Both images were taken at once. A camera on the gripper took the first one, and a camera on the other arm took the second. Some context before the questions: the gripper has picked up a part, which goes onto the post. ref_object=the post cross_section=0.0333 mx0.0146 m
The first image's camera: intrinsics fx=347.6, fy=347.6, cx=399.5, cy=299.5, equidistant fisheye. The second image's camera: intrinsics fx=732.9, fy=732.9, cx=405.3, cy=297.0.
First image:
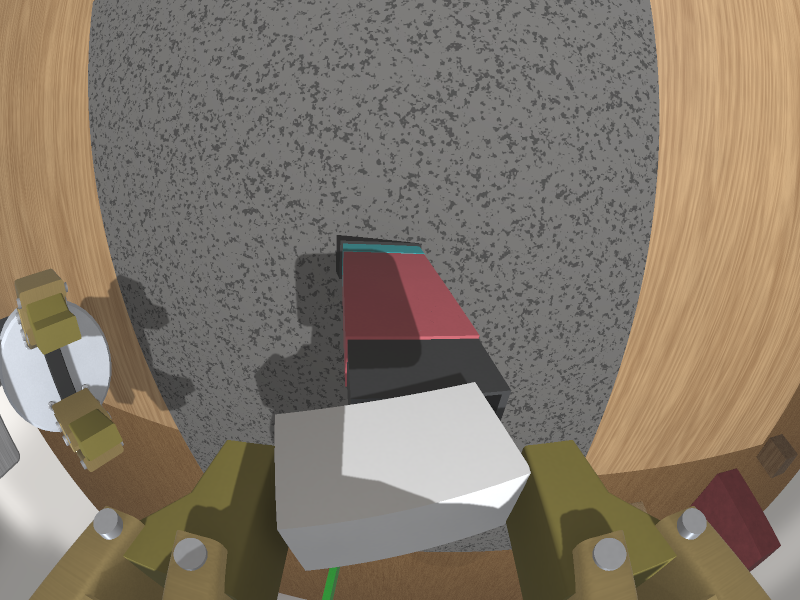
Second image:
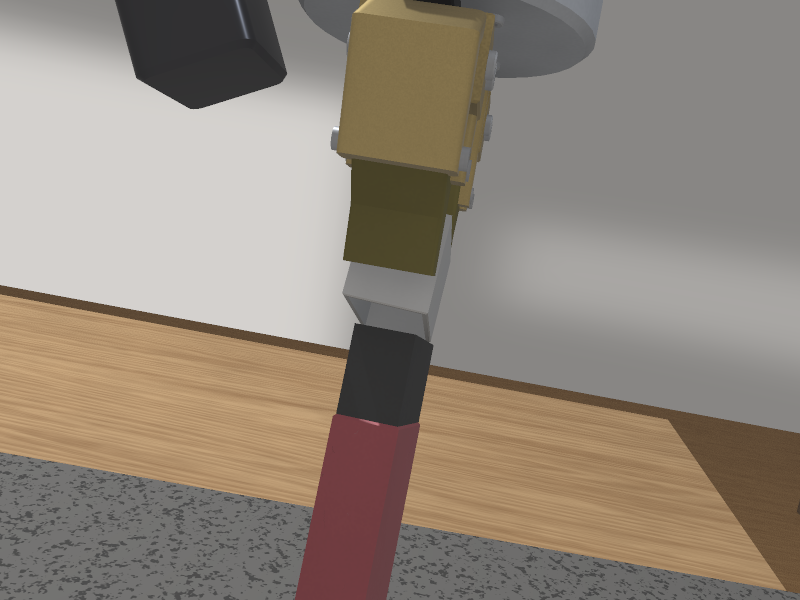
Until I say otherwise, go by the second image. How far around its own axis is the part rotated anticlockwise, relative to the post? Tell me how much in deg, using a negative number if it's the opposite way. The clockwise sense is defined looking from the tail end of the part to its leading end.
+5

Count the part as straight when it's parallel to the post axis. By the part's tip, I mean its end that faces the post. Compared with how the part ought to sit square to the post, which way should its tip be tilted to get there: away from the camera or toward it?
Away from the camera

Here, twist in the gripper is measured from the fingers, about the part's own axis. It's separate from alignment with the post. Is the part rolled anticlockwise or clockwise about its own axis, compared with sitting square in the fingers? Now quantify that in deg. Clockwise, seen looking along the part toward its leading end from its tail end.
0 degrees

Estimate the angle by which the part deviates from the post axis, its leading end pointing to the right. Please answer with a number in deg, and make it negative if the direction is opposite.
-3

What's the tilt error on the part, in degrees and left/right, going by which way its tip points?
3° left

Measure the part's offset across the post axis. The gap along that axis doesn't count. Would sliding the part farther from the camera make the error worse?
No

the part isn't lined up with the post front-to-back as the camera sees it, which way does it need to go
back, away from the camera
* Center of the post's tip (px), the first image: (431, 422)
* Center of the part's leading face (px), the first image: (380, 432)
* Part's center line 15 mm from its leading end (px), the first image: (399, 495)
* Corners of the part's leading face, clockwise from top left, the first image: (274, 413), (474, 381), (462, 441), (295, 472)
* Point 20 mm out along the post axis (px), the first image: (456, 501)
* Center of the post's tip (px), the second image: (397, 334)
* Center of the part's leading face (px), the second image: (390, 320)
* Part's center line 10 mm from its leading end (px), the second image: (400, 281)
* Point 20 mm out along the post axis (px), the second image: (412, 258)
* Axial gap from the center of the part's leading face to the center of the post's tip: 2 mm
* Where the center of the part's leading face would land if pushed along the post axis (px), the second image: (388, 330)
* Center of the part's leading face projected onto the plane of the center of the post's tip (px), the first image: (378, 424)

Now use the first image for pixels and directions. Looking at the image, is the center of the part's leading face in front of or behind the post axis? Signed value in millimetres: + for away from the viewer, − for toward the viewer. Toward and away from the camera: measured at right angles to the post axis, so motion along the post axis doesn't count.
-3

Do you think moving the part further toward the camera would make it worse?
Yes
